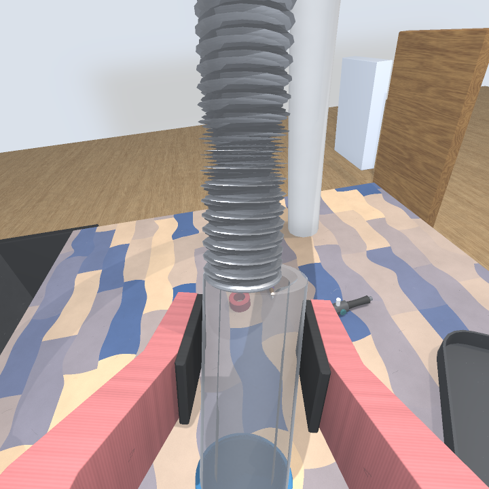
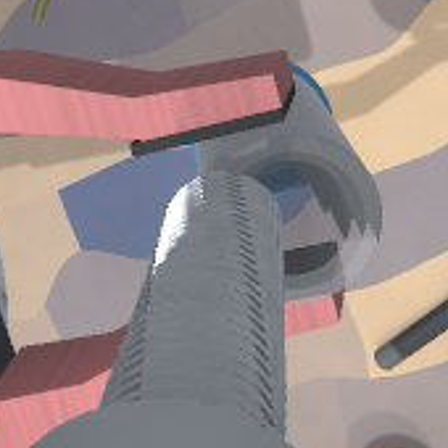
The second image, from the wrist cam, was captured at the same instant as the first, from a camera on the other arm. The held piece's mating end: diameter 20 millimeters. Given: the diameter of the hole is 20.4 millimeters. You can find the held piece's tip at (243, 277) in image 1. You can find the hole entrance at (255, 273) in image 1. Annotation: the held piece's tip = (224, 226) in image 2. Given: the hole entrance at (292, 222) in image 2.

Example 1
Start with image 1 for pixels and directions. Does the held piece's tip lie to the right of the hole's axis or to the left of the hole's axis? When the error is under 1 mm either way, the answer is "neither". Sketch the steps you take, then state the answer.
Leading end at (243, 277), hole at (255, 273)
Gap along the axis ≈ 2.5 mm
Pushed straight in, it lands at (242, 286)
Its miss has a component of 12.1 px to the left
Scale that way ≈ 3.66 px/mm
Offset = 12.1 / 3.66 = 3.3 mm
Answer: left
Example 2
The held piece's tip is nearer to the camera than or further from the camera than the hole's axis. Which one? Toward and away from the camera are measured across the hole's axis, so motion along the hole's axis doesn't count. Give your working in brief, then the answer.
Image 1: leading end at (243, 277), hole at (255, 273)
Image 2: leading end at (224, 226), hole at (292, 222)
Let g be the gap along the axis, d the offset away from image 1's camera, and s the offset to the right in image 1
s ≈ -3.3 mm
In image 1 it looks -1.1 mm out along the axis: 0.95 g + 0.31 d + 0.01 s = -1.1
In image 2 it looks -10.8 mm across the axis (right is positive): 1.0 d - 0.06 s = -10.8
Solving: g = 2.5 mm, d = -11.0 mm
Answer: nearer
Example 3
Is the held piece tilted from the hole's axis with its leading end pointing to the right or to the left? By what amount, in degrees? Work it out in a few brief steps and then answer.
Leading end at (243, 277)
50 mm back along its center line: (244, 50)
If it were straight, that would be at (253, 57)
The difference has a component of 8.3 px to the left
At about 4.76 px/mm, that's 8.3 / 4.76 = 1.7 mm
Its tail end leans asin(1.7 / 50) = 2° that way, so its leading end points to the right
Answer: right, 2 degrees
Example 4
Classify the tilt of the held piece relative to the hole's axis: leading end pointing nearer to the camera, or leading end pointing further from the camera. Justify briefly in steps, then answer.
If it were straight, the held piece would be seen about 71° from end-on
It's seen about 67° from end-on
Its tail end leans 71 - 67 = 4° nearer to the camera, so its leading end points further from the camera
Answer: further
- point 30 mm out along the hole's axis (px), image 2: (313, 283)
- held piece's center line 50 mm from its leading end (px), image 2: (205, 338)
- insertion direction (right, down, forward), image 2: [0.03, -0.30, 0.95]
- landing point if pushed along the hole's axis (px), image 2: (223, 221)
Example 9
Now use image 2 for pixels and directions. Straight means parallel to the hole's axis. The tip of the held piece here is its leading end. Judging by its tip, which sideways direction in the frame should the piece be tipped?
Left
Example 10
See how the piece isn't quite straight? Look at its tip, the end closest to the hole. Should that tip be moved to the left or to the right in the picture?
Left
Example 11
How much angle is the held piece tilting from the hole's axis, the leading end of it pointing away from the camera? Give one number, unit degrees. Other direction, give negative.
2
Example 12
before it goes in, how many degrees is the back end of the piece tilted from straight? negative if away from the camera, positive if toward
+2°
